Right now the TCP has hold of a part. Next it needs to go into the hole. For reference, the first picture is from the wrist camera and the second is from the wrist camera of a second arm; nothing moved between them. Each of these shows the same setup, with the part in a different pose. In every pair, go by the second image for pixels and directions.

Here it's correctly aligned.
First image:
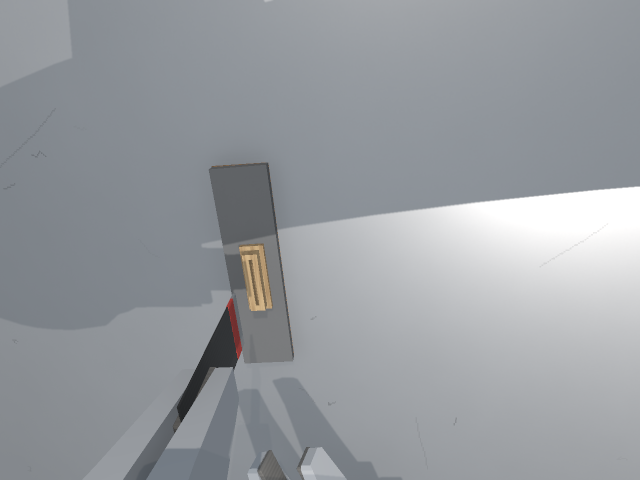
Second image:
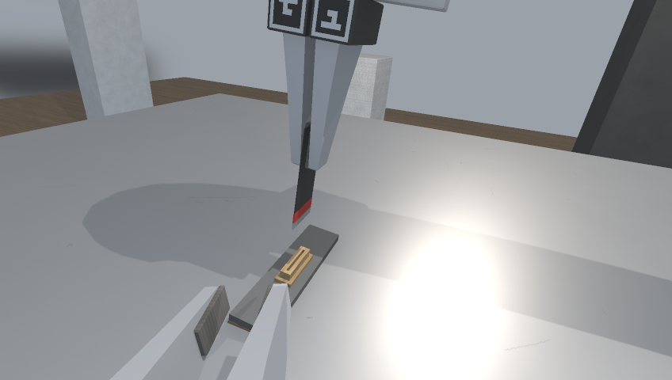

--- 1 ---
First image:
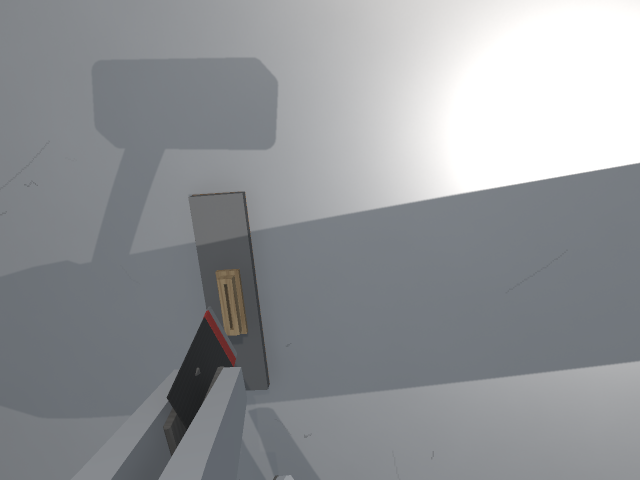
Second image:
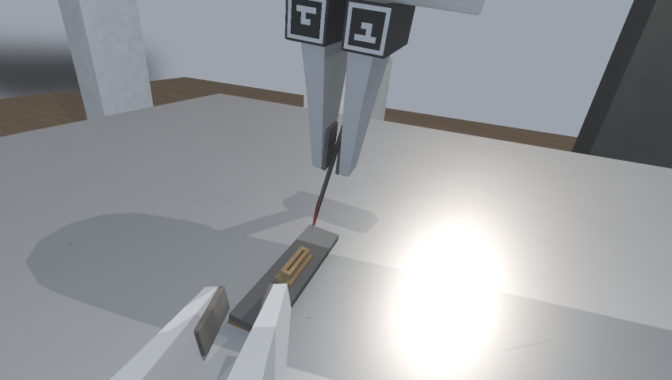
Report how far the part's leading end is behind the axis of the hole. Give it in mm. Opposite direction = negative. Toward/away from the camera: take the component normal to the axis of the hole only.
1
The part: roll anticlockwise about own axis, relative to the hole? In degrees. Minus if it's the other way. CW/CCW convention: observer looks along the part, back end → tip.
19.6
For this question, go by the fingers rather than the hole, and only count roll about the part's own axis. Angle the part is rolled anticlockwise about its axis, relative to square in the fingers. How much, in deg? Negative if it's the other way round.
19.6
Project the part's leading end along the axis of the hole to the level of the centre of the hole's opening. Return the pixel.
(307, 259)

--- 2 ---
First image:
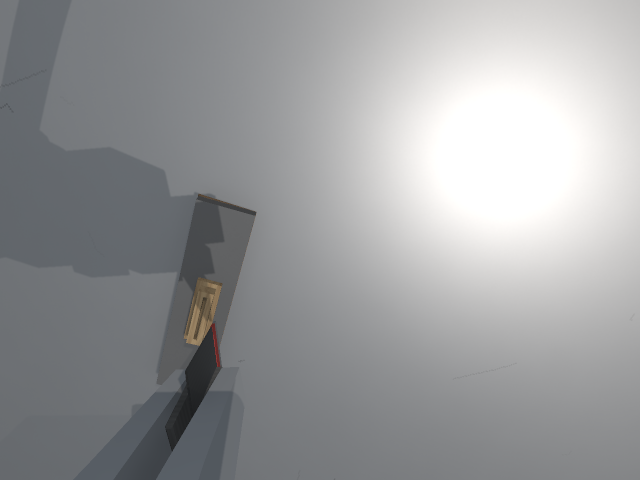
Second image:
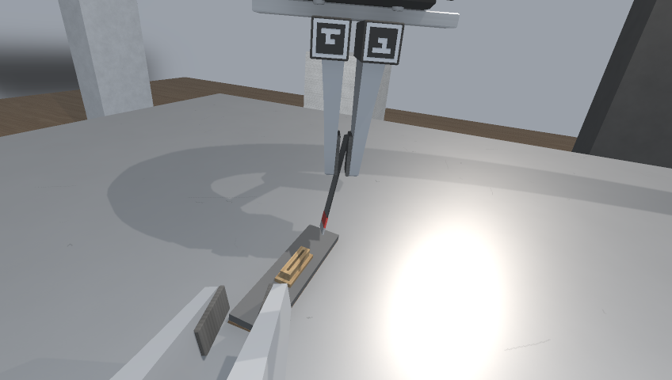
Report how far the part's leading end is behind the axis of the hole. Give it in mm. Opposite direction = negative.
1
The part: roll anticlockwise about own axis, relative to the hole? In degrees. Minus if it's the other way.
22.9
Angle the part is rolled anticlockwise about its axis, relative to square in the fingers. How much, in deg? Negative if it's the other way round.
2.9
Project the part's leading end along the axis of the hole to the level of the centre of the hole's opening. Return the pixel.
(316, 260)

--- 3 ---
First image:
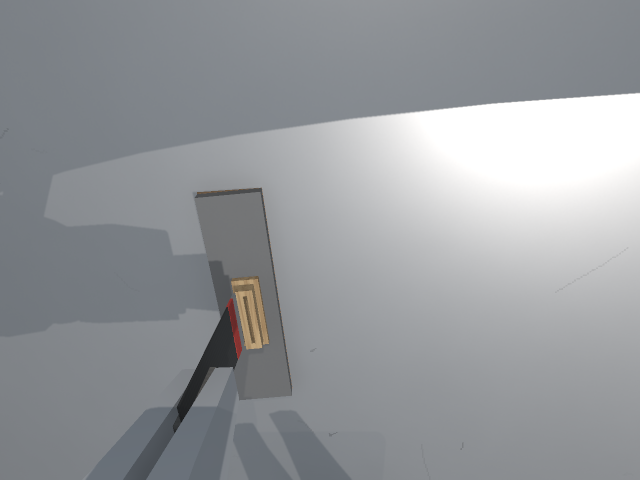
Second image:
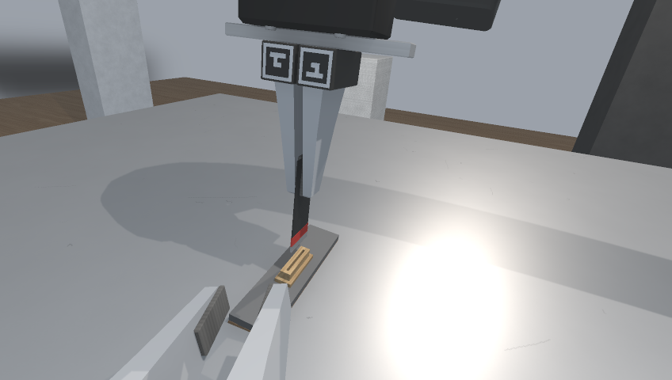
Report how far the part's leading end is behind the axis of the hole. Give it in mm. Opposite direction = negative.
6
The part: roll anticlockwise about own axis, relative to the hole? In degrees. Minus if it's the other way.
0.0
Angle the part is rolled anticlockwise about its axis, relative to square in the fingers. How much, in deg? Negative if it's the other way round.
0.0
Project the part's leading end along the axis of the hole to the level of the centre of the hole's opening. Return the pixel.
(297, 252)
